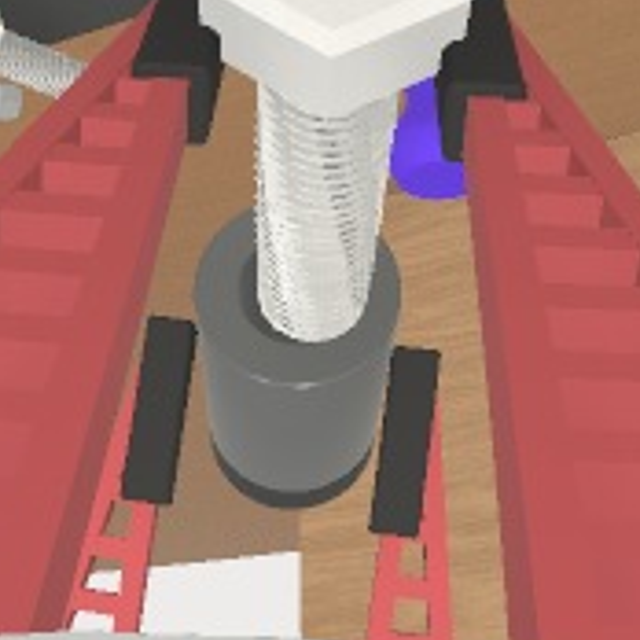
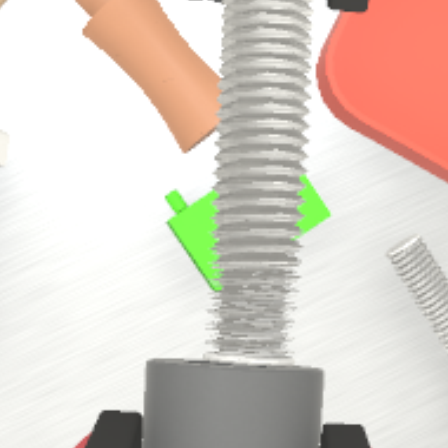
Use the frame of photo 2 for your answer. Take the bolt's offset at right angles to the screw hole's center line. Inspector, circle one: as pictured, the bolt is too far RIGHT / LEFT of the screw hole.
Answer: Right
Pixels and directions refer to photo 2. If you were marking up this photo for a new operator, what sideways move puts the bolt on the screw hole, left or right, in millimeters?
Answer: Left, 2.2 mm
